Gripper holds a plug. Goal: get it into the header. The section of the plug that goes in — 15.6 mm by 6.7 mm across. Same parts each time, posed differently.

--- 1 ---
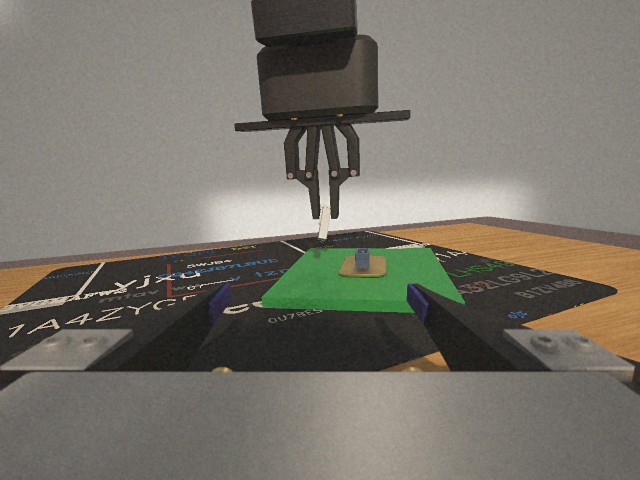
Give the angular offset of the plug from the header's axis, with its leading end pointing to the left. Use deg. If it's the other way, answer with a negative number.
10

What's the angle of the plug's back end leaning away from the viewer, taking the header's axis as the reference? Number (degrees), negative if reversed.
18

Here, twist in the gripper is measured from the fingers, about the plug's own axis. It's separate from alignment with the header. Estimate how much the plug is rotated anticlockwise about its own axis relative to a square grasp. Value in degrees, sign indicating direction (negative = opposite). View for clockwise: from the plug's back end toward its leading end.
14

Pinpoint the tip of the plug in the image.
(321, 239)

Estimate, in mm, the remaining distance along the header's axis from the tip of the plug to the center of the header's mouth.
9.0 mm

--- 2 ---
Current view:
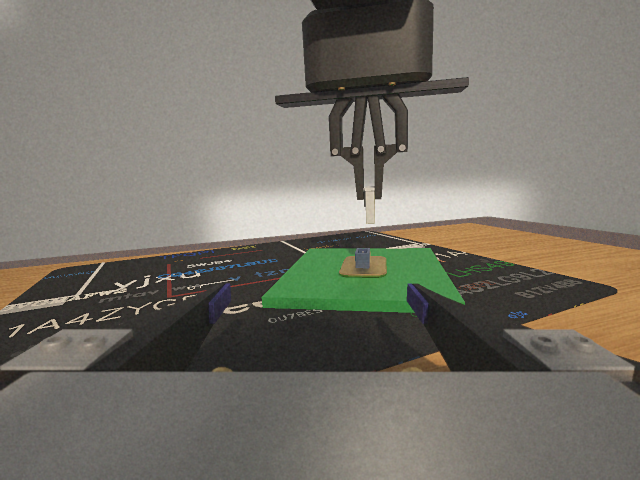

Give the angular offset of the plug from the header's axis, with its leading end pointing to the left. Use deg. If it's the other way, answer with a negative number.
0

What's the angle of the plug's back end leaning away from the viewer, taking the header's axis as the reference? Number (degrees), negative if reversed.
-3

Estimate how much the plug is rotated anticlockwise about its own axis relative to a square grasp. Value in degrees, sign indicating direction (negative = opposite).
0

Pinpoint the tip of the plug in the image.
(370, 222)

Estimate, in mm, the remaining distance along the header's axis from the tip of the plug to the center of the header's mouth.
23.2 mm

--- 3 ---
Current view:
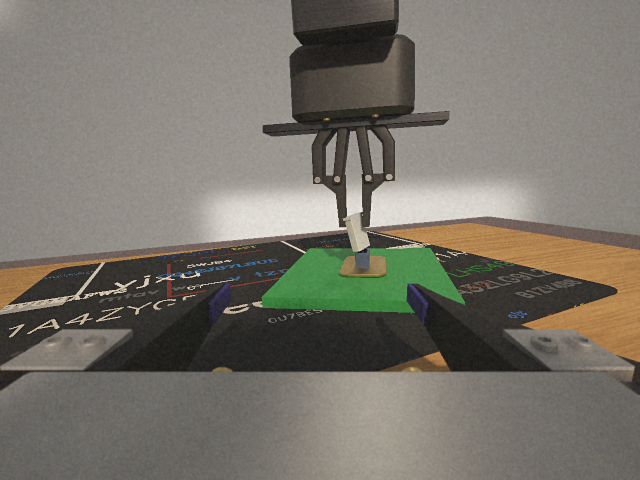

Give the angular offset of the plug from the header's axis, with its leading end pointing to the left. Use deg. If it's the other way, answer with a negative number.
-14

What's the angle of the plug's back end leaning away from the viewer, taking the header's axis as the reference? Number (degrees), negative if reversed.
0

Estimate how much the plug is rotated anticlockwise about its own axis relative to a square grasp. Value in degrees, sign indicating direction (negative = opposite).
-31

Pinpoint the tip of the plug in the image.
(361, 248)

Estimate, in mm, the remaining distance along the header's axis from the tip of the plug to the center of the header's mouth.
3.0 mm

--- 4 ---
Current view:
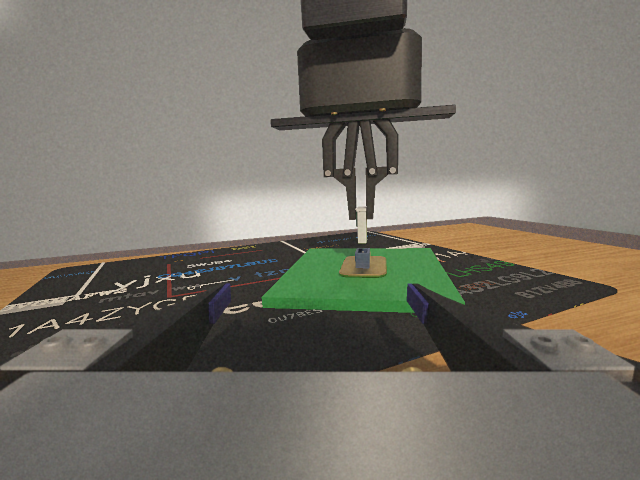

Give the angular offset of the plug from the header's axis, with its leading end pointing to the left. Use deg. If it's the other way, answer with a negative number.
0

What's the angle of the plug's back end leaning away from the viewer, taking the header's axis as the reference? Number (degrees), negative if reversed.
0

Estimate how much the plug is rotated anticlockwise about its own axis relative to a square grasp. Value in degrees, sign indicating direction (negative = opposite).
0

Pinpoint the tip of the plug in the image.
(362, 241)

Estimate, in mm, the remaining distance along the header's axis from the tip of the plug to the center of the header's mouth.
7.4 mm

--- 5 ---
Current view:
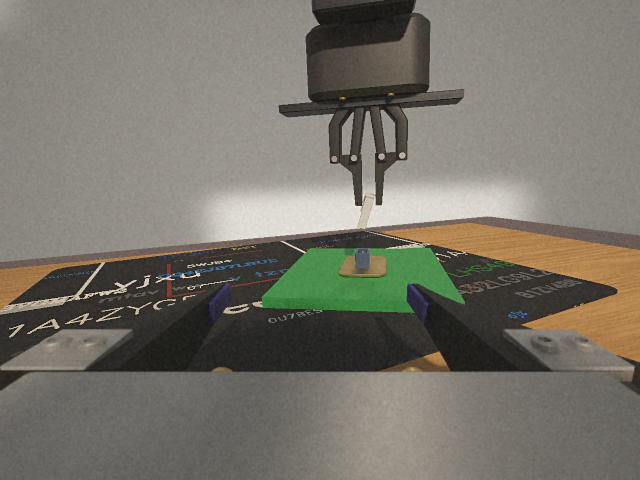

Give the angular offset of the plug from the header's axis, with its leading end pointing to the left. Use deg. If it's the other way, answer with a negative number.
17

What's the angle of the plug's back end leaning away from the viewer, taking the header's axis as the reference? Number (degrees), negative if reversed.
-1

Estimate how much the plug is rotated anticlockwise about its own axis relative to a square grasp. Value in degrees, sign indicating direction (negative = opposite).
0

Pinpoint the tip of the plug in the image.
(361, 227)

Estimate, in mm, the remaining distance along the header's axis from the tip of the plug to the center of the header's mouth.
18.6 mm

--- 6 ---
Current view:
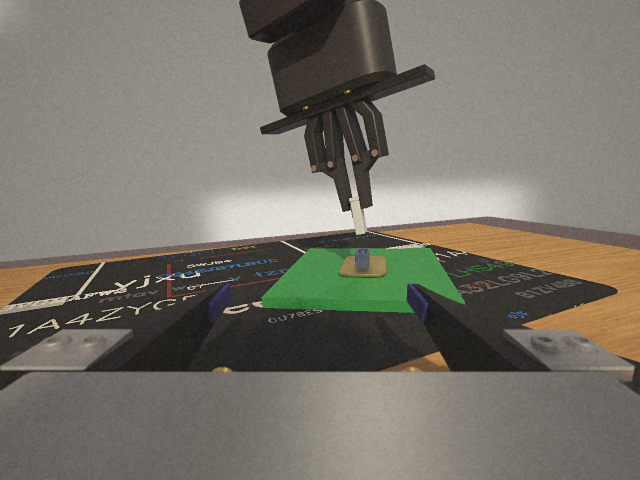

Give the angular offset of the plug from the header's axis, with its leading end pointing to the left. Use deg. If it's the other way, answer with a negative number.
-9

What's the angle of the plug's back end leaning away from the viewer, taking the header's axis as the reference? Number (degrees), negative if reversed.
3

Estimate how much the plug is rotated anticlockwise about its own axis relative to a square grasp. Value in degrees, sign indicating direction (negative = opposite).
18

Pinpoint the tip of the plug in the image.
(361, 232)

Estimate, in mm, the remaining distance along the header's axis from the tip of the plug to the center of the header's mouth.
16.7 mm

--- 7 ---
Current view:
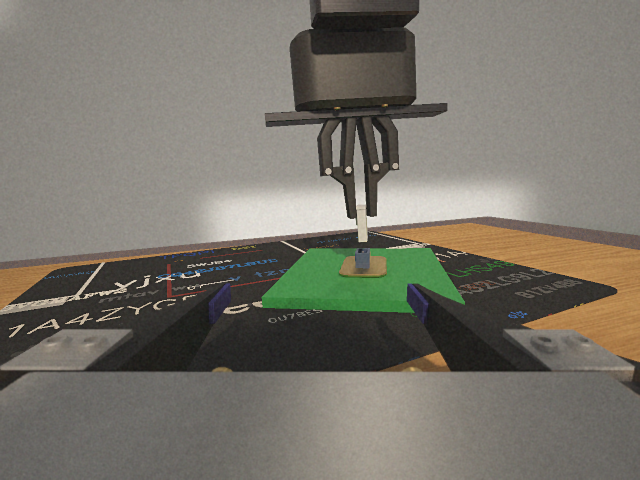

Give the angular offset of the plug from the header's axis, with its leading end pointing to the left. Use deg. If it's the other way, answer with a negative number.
-2

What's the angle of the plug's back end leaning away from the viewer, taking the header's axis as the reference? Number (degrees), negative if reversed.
0

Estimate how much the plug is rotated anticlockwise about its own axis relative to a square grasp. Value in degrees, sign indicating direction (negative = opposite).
-18

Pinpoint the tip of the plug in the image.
(363, 240)

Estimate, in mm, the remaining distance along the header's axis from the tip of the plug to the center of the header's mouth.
9.4 mm

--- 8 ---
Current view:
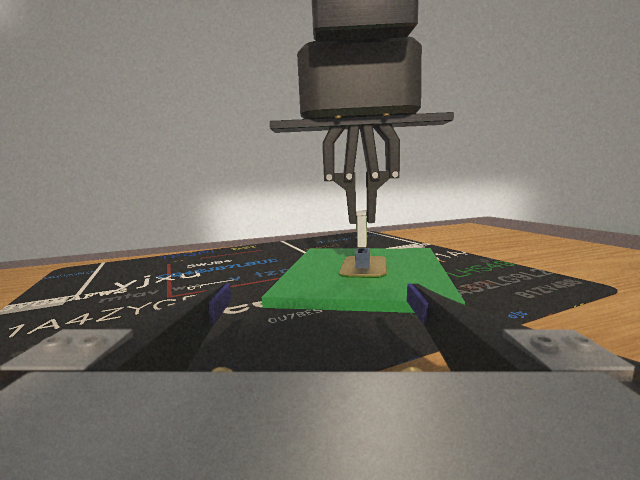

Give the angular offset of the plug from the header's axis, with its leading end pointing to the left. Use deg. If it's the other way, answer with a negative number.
0

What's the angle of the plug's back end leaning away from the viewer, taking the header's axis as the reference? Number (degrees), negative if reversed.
0

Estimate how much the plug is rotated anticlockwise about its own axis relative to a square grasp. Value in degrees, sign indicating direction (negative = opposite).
-10

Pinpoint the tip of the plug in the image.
(362, 245)

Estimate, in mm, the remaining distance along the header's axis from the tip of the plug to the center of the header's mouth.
4.3 mm
